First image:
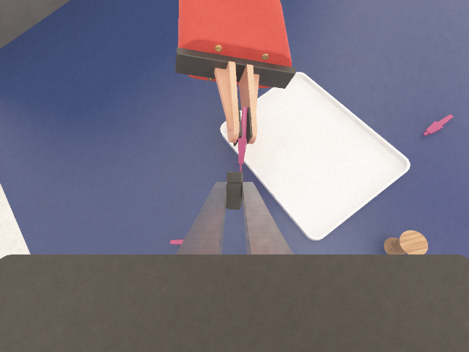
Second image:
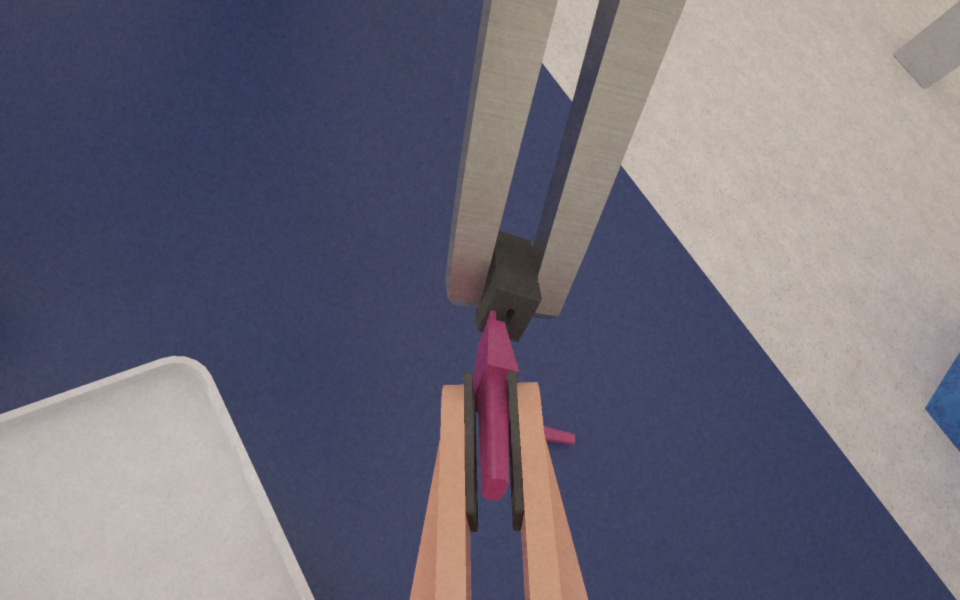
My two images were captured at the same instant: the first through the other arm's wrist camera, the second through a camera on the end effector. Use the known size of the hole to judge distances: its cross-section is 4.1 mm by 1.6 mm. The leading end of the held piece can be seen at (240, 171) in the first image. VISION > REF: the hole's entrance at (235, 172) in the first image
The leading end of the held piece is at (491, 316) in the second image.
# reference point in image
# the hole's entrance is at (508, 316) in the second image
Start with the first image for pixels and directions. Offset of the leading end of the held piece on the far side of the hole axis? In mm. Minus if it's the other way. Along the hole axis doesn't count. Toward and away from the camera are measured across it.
+1
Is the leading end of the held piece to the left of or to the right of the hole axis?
Right
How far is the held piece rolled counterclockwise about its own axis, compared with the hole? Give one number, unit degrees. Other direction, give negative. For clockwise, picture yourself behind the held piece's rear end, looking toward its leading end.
+4
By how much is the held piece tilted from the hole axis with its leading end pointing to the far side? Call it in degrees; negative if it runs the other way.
+1
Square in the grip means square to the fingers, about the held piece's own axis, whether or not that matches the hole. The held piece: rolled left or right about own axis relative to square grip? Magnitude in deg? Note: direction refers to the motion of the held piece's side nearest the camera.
Left, 20 degrees
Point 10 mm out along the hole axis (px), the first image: (235, 157)
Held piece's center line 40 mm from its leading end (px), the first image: (244, 110)
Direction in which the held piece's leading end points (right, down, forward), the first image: [-0.07, 1.00, 0.07]
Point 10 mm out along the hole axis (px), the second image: (512, 349)
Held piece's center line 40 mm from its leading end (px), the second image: (494, 479)
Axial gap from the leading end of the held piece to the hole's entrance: 1 mm
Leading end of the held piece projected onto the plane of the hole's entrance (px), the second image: (490, 315)
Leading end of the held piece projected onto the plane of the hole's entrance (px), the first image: (240, 172)
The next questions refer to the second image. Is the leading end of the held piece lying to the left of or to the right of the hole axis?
Left
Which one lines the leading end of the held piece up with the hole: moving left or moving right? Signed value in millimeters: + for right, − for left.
+4
